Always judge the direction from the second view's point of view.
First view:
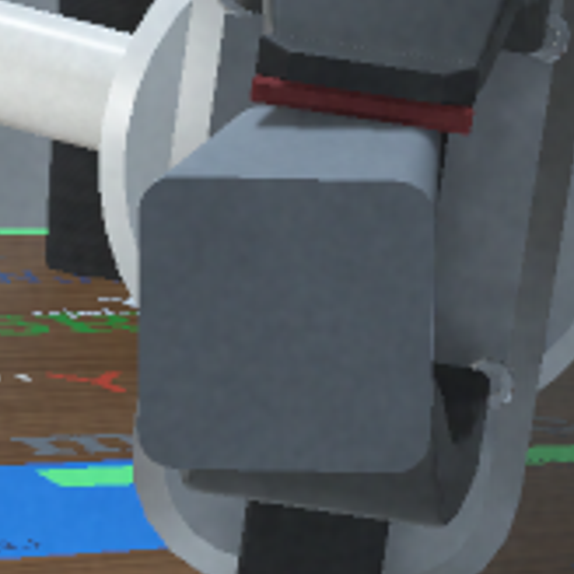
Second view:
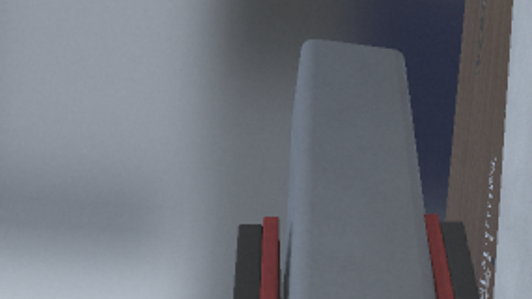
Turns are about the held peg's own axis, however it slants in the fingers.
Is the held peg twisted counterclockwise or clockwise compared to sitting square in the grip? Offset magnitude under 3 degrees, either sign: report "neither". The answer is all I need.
Clockwise
